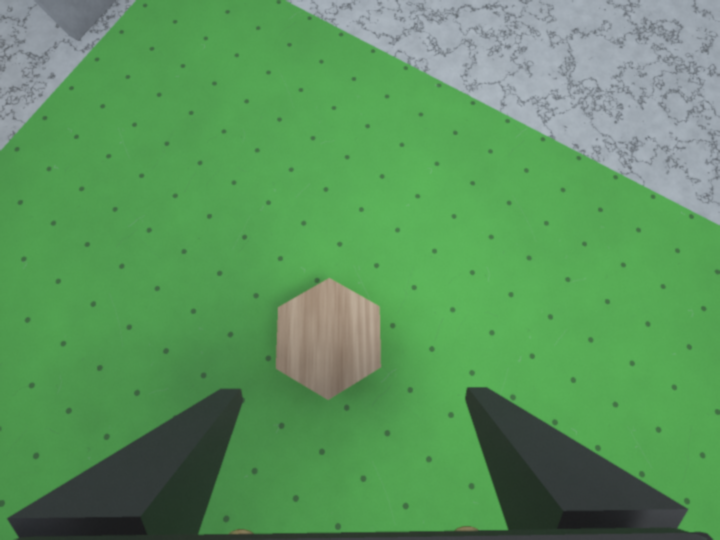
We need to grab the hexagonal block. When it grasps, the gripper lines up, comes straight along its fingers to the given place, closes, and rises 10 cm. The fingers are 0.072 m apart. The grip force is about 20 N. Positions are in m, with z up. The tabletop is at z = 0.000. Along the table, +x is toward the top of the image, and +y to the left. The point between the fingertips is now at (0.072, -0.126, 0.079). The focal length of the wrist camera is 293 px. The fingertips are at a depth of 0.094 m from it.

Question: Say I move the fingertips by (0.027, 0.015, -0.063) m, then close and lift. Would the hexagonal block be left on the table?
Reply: No.

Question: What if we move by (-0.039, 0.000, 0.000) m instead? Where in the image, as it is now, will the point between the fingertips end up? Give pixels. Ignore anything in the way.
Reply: (354, 533)

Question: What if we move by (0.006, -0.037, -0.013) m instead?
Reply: (453, 368)

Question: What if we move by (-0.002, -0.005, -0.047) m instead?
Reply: (365, 374)

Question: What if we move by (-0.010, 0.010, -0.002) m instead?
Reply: (322, 426)
